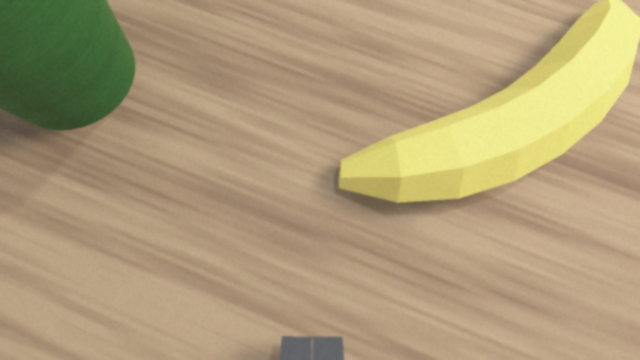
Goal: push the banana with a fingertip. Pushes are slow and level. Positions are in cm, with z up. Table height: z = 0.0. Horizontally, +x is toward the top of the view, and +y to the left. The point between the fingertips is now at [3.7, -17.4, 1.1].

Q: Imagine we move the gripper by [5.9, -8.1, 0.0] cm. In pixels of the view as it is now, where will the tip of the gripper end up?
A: [562, 151]

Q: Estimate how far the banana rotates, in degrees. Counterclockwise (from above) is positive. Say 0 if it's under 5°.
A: 0

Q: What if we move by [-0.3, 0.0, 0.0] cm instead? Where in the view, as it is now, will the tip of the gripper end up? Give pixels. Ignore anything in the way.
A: [311, 358]
